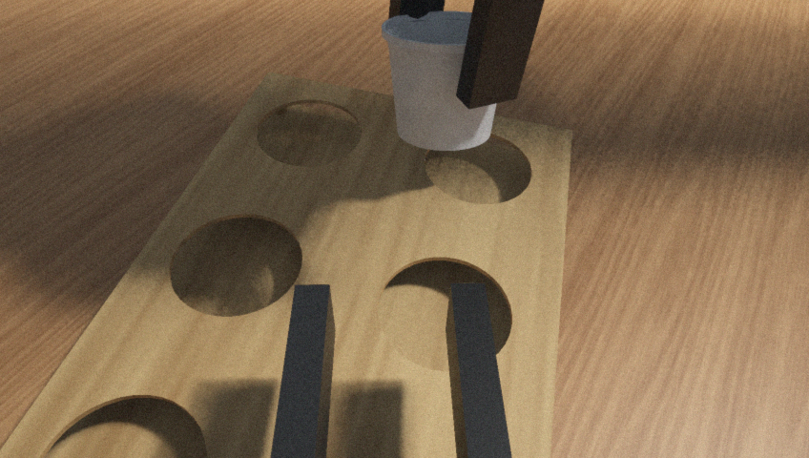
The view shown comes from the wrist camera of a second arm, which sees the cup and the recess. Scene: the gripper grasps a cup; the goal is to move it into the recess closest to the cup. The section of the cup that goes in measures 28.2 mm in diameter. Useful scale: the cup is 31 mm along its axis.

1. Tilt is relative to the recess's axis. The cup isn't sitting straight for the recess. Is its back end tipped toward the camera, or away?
Away
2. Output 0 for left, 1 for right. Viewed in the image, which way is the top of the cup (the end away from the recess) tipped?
0
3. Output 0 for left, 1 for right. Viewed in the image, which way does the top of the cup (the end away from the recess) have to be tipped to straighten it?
1
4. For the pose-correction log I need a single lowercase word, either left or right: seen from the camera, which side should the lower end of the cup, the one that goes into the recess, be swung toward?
left
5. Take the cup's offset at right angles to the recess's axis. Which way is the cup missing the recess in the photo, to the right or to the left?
It's missing it to the left.
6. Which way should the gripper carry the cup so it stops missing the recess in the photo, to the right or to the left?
It should carry it to the right.
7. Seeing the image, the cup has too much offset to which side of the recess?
The left
